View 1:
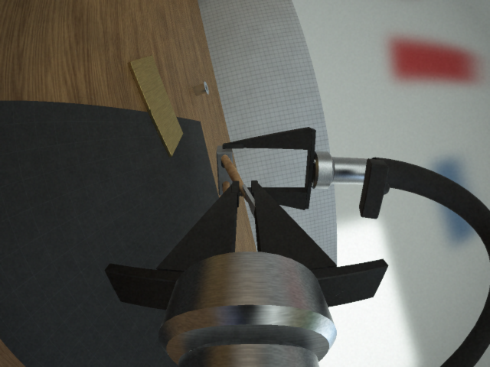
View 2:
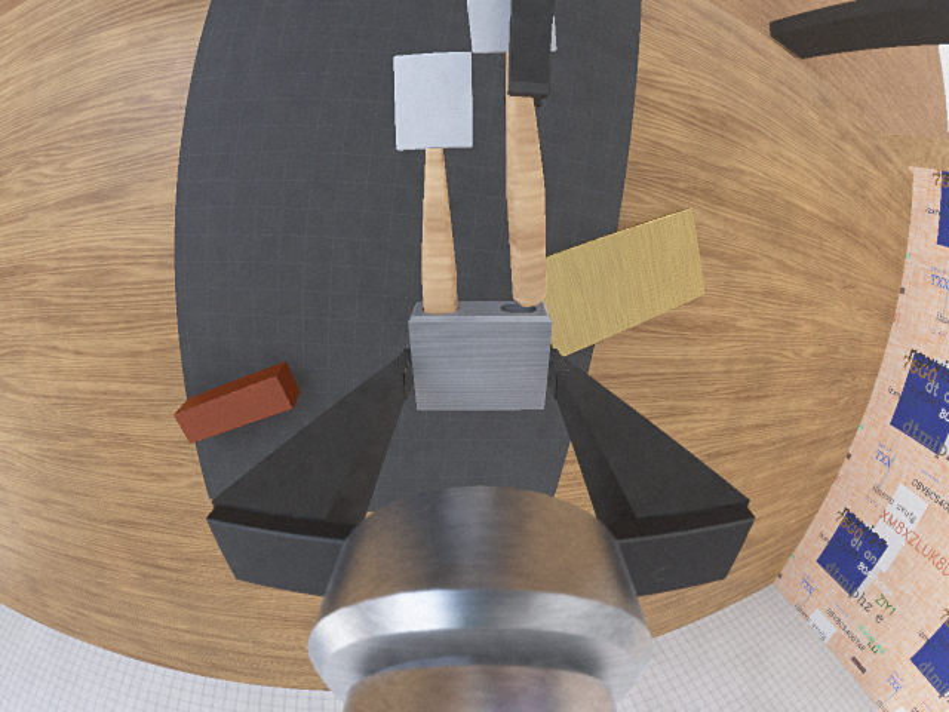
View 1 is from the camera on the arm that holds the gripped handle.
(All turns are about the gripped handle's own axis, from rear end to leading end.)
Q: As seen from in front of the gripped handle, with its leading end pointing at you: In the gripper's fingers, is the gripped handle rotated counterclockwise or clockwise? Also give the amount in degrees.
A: 16 degrees clockwise
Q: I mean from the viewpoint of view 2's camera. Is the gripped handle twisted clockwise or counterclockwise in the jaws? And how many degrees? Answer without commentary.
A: 16 degrees counterclockwise
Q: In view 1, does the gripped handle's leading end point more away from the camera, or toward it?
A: away
